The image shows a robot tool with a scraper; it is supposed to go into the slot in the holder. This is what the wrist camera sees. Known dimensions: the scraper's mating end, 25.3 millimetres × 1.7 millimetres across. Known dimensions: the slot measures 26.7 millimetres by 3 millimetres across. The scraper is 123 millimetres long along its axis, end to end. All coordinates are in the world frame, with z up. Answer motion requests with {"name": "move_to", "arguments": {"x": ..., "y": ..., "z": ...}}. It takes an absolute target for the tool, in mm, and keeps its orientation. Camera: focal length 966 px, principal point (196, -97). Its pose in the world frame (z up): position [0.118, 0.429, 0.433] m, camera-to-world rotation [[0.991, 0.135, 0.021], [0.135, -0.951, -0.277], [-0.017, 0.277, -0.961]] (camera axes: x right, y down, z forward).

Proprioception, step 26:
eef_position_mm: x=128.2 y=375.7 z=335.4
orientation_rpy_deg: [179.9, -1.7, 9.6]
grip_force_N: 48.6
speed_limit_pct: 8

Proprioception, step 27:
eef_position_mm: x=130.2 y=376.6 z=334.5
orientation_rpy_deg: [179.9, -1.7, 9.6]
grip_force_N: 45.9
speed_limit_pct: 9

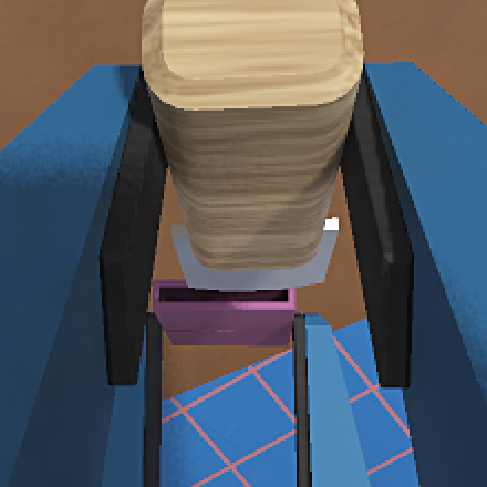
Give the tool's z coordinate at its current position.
334.5
